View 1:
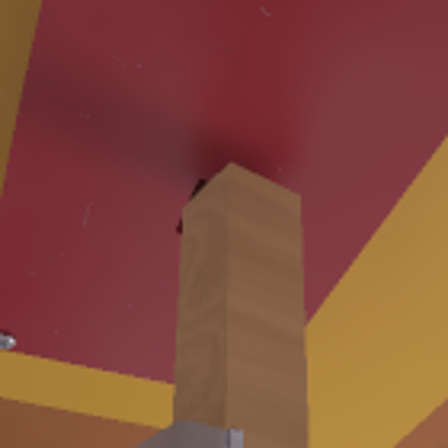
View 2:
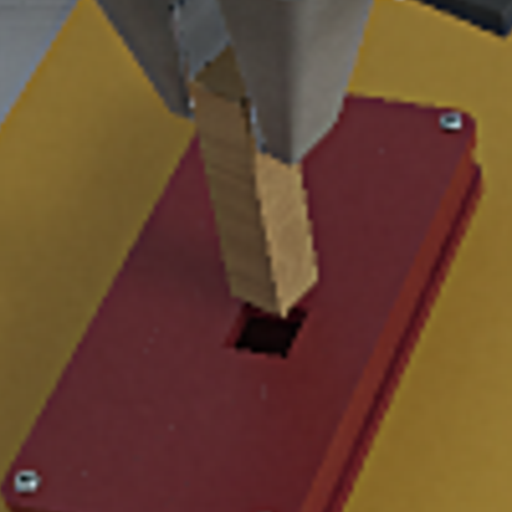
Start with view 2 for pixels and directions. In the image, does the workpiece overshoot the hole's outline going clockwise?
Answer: Yes.

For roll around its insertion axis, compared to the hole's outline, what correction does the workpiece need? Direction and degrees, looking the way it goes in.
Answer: Counterclockwise 16°

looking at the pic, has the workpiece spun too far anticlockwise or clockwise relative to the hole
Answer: clockwise

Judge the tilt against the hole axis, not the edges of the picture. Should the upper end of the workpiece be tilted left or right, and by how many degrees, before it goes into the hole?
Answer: Left, 2 degrees

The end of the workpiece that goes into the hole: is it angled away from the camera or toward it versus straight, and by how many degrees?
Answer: Away from the camera, 2°

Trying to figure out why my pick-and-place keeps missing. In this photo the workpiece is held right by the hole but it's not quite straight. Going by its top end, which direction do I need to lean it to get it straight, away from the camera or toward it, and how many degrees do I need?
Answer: Away from the camera, 2°

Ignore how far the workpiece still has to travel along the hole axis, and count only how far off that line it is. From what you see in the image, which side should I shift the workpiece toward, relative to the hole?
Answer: The left

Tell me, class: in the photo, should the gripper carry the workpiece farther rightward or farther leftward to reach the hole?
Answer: It should carry it farther leftward.

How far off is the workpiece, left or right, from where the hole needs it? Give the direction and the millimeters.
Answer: 4 mm right

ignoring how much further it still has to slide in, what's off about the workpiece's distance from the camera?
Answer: it's too far
